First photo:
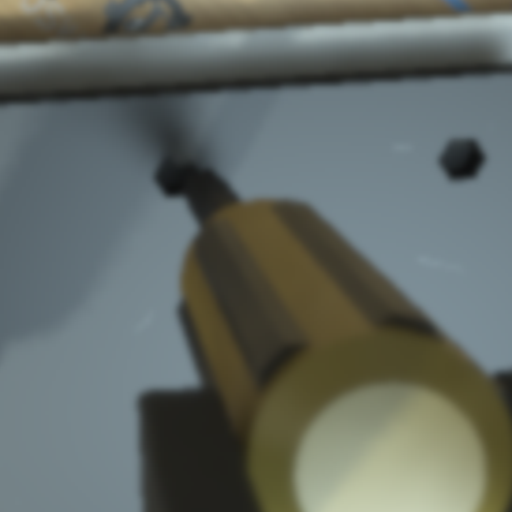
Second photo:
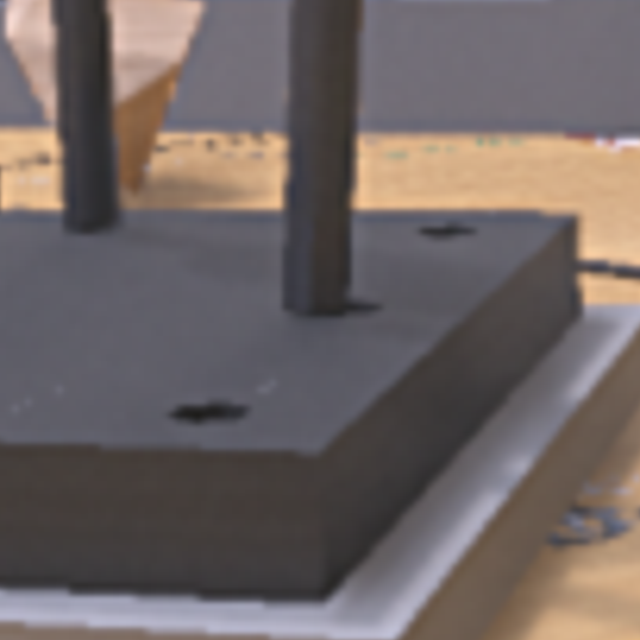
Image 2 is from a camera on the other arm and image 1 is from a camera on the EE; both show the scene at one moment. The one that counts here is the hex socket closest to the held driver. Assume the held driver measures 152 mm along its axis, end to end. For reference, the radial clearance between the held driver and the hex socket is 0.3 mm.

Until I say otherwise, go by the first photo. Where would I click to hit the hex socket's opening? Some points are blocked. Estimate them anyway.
(176, 176)
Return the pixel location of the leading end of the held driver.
(203, 188)
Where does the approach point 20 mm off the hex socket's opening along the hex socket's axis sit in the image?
(189, 202)
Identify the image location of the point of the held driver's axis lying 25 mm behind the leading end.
(218, 211)
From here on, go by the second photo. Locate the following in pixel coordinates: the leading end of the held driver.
(315, 310)
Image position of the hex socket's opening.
(346, 308)
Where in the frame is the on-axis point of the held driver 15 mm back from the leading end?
(320, 163)
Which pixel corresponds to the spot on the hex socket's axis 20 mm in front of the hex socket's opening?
(339, 114)
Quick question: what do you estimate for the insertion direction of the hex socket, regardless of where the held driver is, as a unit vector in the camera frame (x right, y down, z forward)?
[0.04, 0.99, 0.15]
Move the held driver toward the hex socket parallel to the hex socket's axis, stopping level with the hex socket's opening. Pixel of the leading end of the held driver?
(315, 316)
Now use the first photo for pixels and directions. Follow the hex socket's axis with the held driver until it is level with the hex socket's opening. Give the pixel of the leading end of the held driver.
(203, 187)
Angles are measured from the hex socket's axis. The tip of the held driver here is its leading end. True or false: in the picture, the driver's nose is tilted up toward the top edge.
False
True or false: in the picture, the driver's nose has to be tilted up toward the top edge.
True
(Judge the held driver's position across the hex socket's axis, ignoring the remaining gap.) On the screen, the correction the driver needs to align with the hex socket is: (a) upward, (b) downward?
(a) upward
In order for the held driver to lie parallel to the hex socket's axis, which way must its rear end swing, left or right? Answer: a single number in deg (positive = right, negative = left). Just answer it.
1
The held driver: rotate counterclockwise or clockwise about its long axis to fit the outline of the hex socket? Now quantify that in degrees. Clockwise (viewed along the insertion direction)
Clockwise, 6 degrees
